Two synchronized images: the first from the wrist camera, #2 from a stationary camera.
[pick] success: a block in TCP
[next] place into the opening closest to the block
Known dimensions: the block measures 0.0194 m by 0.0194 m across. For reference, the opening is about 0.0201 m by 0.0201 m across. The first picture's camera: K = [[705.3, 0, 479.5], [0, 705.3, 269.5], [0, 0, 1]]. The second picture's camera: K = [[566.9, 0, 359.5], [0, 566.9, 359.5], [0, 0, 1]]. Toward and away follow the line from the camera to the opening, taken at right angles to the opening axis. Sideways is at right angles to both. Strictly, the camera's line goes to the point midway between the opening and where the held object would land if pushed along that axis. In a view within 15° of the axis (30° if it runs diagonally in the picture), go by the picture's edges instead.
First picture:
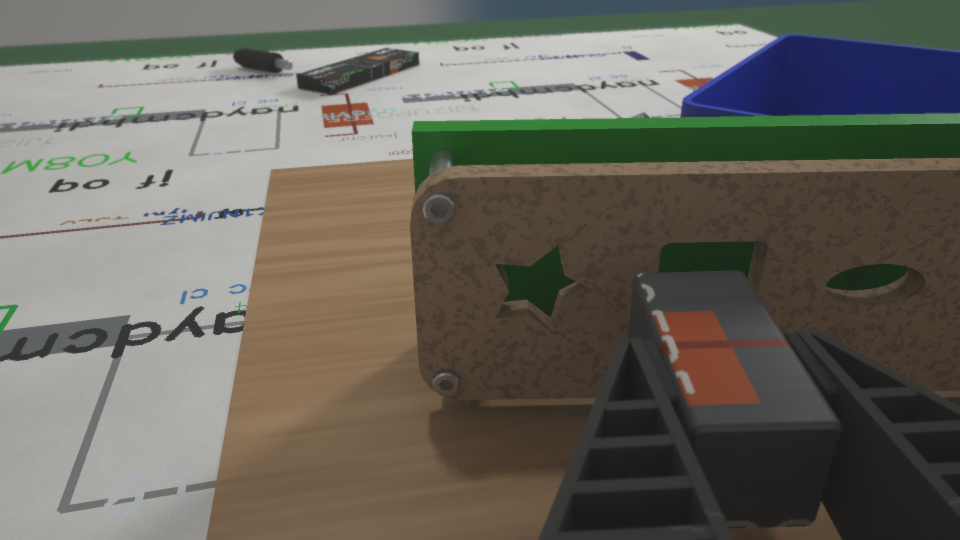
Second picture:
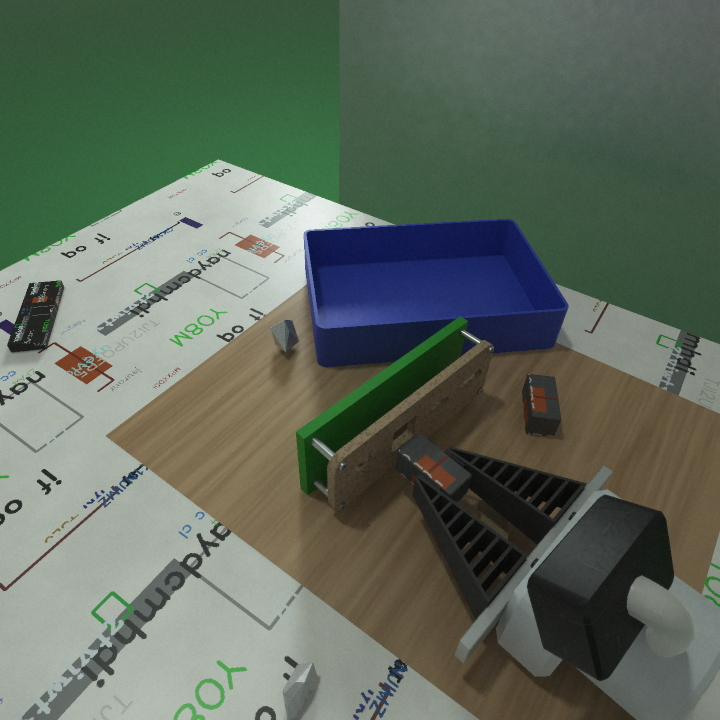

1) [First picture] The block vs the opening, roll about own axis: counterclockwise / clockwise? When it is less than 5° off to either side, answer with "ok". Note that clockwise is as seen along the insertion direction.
ok

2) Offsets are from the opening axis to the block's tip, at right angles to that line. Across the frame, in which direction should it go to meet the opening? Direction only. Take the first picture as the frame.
right

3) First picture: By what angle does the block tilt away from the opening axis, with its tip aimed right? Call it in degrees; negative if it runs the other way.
1

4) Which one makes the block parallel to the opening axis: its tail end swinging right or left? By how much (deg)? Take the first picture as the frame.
1° right
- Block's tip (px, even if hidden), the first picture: (682, 316)
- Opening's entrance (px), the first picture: (707, 288)
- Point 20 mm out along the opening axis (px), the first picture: (743, 349)
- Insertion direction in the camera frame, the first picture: [-0.02, -0.49, 0.87]
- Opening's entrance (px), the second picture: (403, 434)
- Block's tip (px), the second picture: (407, 450)
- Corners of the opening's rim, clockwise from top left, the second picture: (393, 433), (416, 414), (413, 435), (391, 453)
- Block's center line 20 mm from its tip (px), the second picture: (432, 472)
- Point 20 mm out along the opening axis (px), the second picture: (429, 454)
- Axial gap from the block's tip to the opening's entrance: 9.4 mm
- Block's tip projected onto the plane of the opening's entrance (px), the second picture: (395, 441)
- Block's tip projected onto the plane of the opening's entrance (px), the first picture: (669, 289)

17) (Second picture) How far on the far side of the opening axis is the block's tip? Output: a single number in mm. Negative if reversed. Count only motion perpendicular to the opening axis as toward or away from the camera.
-3.8

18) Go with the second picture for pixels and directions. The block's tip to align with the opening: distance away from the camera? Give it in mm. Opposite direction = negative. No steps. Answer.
3.8

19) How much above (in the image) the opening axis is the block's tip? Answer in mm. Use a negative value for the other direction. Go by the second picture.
-6.3

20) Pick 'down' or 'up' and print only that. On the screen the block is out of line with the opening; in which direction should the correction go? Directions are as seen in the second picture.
up
